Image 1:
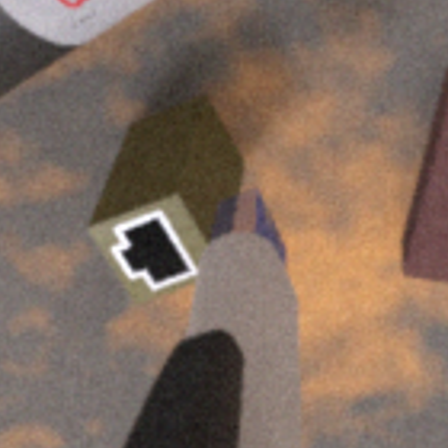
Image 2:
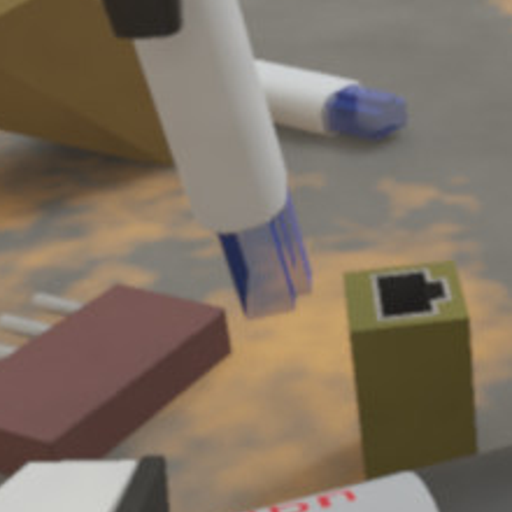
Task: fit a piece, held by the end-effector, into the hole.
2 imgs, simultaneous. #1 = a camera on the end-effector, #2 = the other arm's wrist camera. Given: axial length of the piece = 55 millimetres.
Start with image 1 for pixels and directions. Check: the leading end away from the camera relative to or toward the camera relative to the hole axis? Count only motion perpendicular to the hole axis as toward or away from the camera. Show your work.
Image 1: leading end at [252, 224], hole at [156, 250]
Image 2: leading end at [272, 292], hole at [404, 294]
Let g be the gap along the axis, d the offset away from image 1's camera, and s the offset to the right in image 1
s ≈ 13.9 mm
In image 1 it looks -6.8 mm out along the axis: 0.67 g + 0.74 d - 0.05 s = -6.8
In image 2 it looks -17.6 mm across the axis (right is positive): 0.56 d - 0.83 s = -17.6
Solving: g = 2.8 mm, d = -10.8 mm
So: Toward
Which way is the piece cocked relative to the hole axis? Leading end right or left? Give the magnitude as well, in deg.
Left, 3°
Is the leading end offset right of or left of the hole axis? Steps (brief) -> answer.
Leading end at [252, 224], hole at [156, 250]
Gap along the axis ≈ 2.8 mm
Pushed straight in, it lands at [254, 212]
Its miss has a component of 87.1 px right
Scale that way ≈ 6.25 px/mm
Offset = 87.1 / 6.25 = 13.9 mm
So: Right
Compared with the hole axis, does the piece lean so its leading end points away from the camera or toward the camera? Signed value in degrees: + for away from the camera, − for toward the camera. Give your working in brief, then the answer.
If it were straight, the piece would be seen about 40° from end-on
It's seen about 32° from end-on
Its tail end leans 40 - 32 = 8° toward the camera, so its leading end points away from the camera
So: 8
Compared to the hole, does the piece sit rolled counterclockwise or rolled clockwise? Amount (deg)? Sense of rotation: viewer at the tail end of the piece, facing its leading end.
Clockwise, 2°
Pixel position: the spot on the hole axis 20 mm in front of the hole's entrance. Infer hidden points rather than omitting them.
[126, 351]
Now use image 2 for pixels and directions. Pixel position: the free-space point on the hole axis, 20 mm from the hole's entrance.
[392, 162]
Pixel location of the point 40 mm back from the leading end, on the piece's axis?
[186, 17]
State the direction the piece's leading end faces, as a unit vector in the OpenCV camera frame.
[0.12, 0.82, 0.57]
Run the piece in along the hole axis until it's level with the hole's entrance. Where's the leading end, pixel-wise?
[274, 309]
